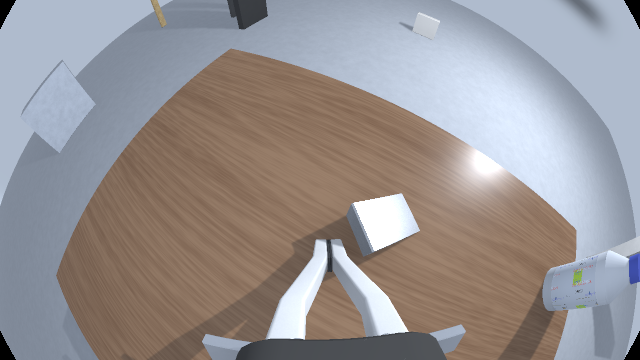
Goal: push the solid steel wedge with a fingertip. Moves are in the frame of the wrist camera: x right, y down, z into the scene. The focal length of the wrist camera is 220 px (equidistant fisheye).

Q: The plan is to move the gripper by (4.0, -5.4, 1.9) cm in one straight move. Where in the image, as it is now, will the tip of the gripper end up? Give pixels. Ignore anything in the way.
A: (370, 182)

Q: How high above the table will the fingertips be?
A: 1.4 cm

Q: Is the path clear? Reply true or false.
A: false
